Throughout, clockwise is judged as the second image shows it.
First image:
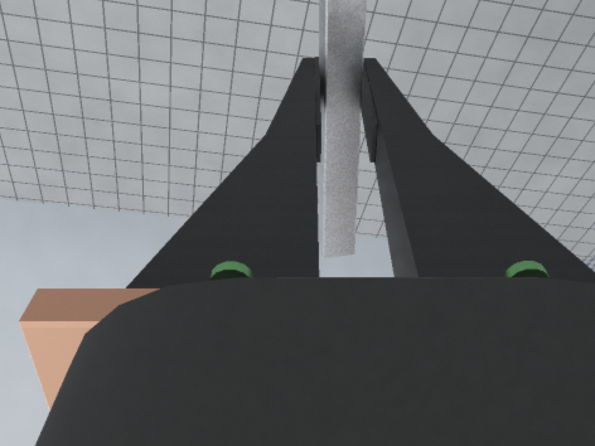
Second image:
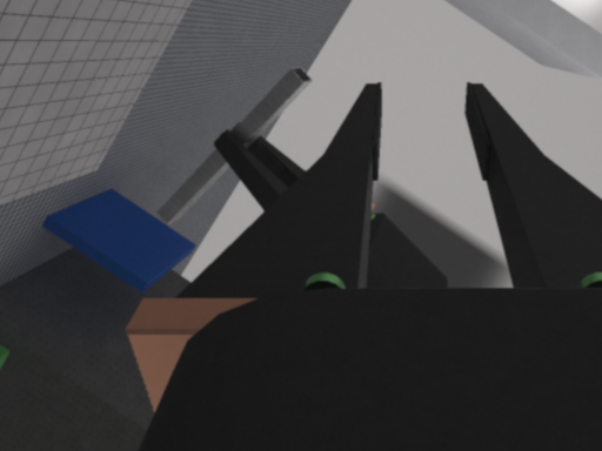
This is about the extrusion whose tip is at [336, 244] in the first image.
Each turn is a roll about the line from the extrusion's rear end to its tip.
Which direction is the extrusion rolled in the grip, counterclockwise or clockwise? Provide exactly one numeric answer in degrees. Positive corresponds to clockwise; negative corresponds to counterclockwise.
+9
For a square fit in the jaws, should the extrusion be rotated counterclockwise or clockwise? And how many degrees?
counterclockwise, 9°
